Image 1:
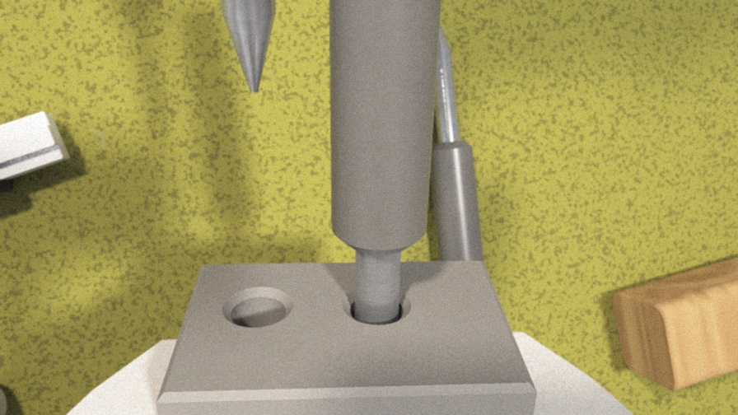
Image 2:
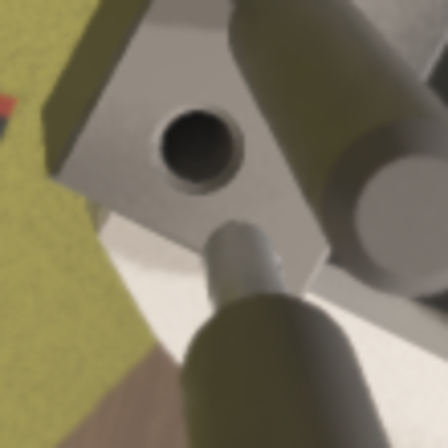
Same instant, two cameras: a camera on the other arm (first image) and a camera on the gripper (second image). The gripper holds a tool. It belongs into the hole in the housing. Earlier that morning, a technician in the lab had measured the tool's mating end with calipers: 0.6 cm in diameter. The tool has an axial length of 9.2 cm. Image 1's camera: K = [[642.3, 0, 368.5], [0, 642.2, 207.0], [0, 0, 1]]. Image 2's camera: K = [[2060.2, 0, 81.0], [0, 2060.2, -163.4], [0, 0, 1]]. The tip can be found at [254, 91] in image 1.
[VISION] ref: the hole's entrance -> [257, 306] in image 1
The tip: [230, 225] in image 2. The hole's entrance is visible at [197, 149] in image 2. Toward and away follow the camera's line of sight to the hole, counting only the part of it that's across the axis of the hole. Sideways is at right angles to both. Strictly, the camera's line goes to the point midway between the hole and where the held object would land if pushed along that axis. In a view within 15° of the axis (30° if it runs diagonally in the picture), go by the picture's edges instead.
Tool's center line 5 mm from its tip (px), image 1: [251, 48]
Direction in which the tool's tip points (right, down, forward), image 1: [-0.01, 0.91, 0.41]
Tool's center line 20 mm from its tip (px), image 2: [250, 304]
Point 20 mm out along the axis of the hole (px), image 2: [219, 209]
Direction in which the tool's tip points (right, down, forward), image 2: [0.00, -0.11, 0.99]
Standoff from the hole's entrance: 29.4 mm
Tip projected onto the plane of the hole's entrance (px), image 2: [196, 134]
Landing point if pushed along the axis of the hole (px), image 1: [267, 302]
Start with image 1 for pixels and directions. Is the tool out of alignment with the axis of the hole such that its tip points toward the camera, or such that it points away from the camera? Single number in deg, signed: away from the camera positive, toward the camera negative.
-2
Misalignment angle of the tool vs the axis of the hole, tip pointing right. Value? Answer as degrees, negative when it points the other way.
0
